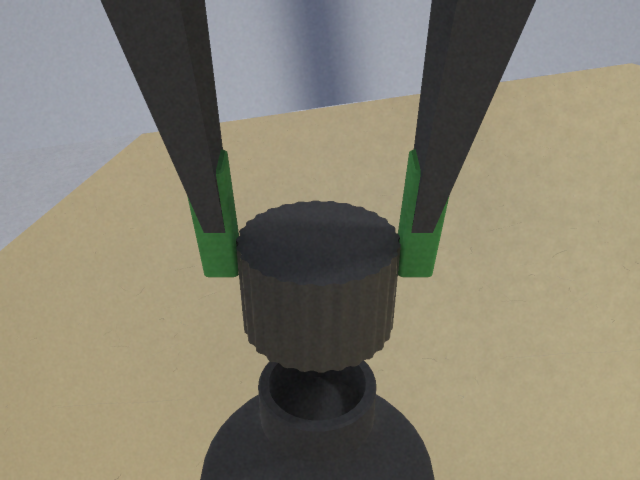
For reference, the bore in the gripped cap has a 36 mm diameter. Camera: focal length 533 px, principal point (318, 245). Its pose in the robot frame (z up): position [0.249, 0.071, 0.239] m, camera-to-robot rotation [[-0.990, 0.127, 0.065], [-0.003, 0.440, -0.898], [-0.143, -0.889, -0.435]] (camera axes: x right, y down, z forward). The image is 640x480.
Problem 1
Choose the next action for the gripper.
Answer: It's lined up and straight, so push it straight on.
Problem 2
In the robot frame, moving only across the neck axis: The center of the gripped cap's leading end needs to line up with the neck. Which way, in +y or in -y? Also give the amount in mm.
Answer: 0 mm
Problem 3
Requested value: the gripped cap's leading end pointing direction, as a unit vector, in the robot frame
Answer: [0.14, -0.10, -0.98]
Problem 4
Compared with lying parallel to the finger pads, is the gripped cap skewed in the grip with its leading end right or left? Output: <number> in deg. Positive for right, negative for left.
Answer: 0.0
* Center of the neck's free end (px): (317, 381)
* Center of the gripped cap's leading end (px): (318, 318)
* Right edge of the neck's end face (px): (373, 381)
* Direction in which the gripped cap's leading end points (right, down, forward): [0.00, 0.85, 0.53]
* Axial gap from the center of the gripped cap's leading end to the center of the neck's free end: 24 mm
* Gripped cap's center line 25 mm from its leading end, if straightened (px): (318, 240)
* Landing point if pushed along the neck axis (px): (318, 381)
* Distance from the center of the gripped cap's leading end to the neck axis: 0 mm
